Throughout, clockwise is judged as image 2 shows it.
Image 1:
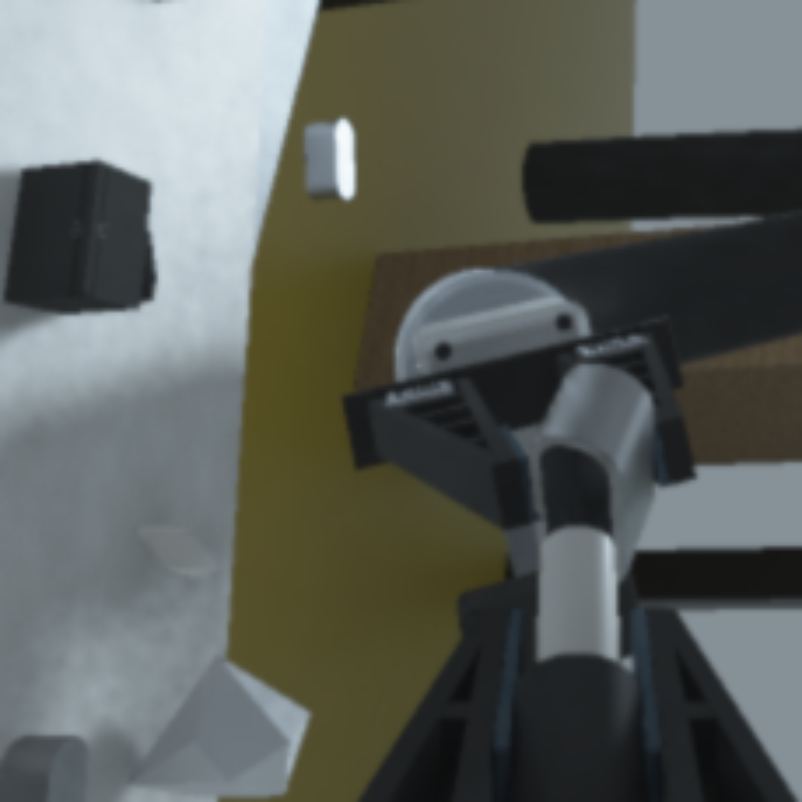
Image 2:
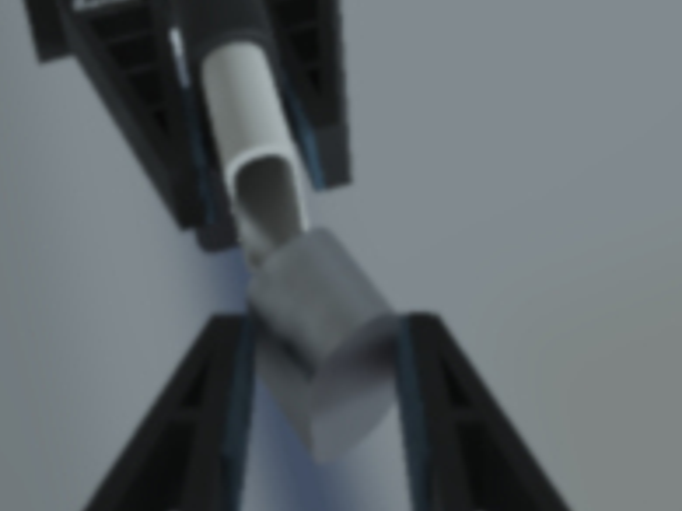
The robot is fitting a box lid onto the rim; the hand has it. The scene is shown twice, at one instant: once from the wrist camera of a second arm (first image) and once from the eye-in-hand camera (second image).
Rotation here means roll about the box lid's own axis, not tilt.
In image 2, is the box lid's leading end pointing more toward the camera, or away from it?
away
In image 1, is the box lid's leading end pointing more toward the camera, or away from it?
toward
